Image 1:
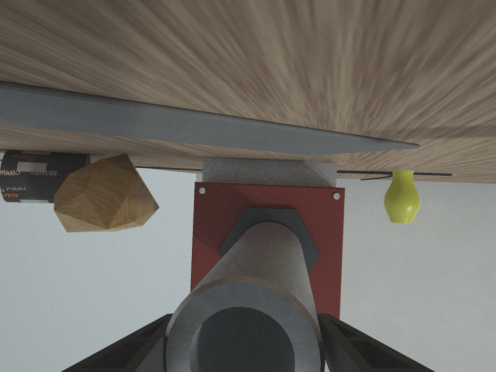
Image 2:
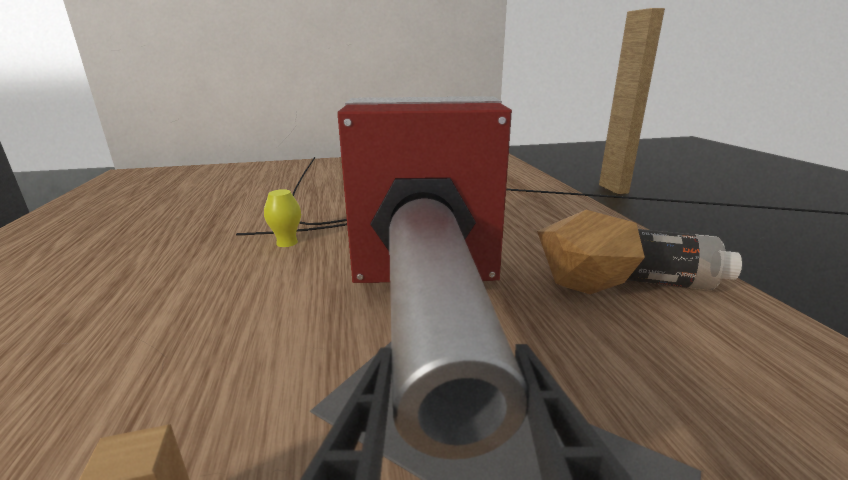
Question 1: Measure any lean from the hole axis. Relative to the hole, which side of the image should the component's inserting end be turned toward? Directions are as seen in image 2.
Right
